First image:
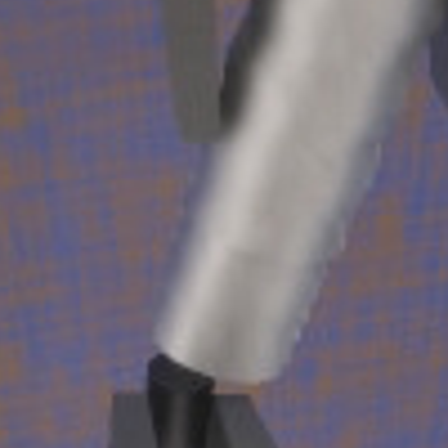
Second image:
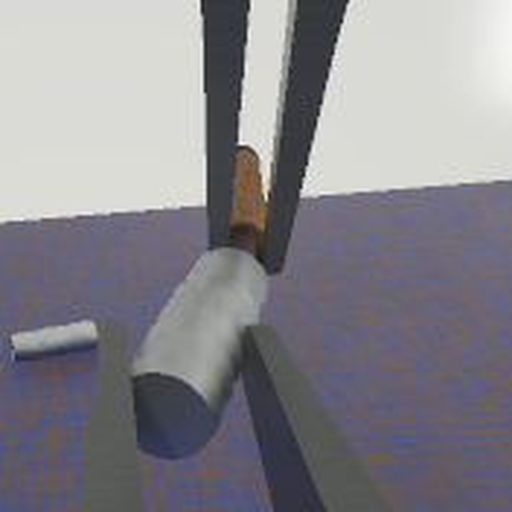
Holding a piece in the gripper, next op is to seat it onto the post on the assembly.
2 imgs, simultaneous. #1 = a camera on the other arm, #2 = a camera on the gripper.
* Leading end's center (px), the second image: (229,283)
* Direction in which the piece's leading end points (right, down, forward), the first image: [-0.23, 0.77, 0.59]
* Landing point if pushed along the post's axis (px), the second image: (229,275)
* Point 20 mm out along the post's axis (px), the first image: (197,247)
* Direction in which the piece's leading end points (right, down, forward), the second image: [0.35, -0.50, 0.79]
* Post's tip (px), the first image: (181,370)
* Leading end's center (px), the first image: (216,340)
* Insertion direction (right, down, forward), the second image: [0.15, -0.46, 0.87]
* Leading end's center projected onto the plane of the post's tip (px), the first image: (211,373)
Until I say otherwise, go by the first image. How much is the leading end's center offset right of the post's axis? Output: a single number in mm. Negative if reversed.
+4
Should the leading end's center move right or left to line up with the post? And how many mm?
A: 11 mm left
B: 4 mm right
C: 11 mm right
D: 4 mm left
D
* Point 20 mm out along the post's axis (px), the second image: (246,309)
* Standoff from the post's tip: 6 mm
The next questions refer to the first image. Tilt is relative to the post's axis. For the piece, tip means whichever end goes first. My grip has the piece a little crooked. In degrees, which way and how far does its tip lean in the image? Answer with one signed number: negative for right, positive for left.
11°
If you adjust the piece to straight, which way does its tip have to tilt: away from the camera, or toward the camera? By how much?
Away from the camera, 6 degrees
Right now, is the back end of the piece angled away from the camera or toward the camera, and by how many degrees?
Away from the camera, 6 degrees
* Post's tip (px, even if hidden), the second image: (245,278)
